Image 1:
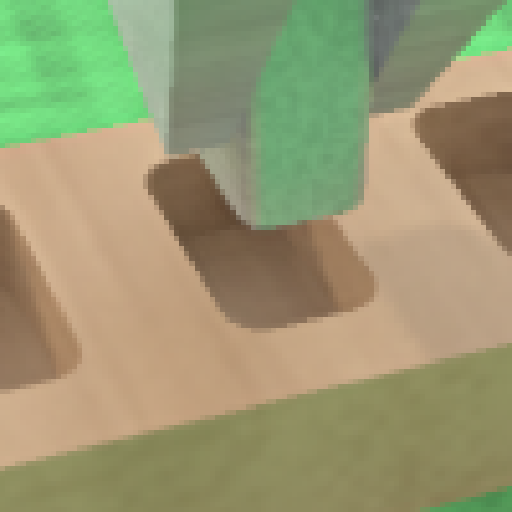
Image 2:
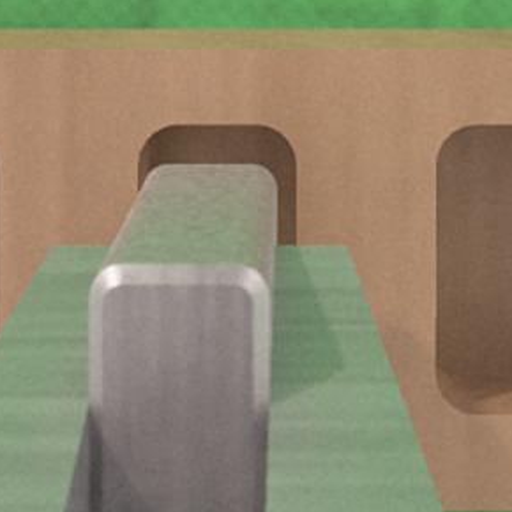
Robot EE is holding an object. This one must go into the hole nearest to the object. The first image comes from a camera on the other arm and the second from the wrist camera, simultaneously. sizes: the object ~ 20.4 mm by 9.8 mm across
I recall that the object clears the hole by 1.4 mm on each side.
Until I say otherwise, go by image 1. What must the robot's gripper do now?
It's lined up and straight, so guide it straight in.
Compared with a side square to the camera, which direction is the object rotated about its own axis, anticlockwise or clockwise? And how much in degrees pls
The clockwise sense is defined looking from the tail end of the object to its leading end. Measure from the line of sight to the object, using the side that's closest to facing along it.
Anticlockwise, 22 deg
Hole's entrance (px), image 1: (258, 232)
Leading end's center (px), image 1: (260, 152)
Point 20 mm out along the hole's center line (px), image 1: (263, 13)
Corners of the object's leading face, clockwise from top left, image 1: (168, 97), (264, 79), (356, 210), (255, 232)
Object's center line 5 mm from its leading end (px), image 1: (261, 98)
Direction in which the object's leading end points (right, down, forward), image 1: [-0.06, 0.75, 0.66]
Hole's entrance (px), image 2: (217, 269)
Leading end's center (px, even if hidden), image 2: (211, 298)
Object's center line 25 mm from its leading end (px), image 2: (182, 433)
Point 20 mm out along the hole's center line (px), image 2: (199, 356)
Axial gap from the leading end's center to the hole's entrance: 7.6 mm
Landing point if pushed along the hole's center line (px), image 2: (217, 269)
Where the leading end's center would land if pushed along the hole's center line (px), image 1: (258, 232)
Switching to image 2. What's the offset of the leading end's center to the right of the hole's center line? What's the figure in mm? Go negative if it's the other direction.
0.0
